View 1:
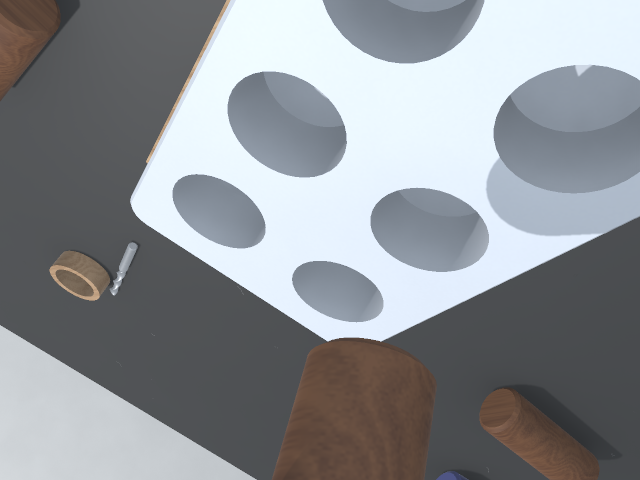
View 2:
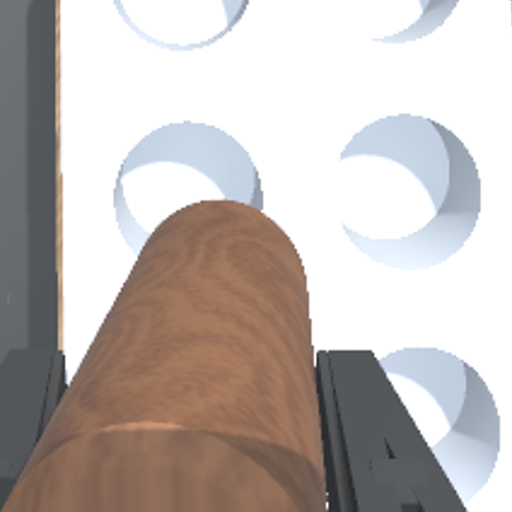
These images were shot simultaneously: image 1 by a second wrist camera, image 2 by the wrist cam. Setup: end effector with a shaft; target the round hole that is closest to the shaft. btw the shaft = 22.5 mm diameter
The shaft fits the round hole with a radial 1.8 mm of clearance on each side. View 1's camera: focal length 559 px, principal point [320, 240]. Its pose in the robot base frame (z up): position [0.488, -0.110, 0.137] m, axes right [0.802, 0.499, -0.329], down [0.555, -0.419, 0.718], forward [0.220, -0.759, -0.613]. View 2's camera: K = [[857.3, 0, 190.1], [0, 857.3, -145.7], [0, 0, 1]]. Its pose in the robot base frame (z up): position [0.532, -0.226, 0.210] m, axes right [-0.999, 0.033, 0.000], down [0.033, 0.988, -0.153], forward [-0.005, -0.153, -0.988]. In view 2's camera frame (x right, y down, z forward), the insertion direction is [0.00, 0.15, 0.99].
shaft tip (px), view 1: [372, 365]
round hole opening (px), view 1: [427, 232]
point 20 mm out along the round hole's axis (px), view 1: [406, 304]
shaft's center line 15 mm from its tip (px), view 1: [354, 451]
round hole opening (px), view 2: [188, 198]
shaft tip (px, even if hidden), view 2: [221, 286]
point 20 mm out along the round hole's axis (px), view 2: [187, 231]
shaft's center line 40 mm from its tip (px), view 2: [188, 447]
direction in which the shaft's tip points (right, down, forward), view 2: [0.10, 0.15, 0.98]
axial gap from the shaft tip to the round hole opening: 37.3 mm
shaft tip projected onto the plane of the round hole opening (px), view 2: [213, 212]
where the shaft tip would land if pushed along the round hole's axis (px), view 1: [419, 216]
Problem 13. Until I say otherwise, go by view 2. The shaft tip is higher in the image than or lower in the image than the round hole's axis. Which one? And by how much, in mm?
lower, 2.3 mm
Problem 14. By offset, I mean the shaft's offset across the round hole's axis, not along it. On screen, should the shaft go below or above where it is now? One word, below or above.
above
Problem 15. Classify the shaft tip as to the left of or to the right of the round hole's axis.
right
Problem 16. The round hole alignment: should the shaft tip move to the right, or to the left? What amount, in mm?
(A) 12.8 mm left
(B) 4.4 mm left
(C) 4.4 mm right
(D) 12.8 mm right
B
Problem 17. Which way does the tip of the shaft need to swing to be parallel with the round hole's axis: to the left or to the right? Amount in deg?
left, 6 degrees
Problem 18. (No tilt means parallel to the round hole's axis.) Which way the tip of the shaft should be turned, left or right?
It should be turned to the left.
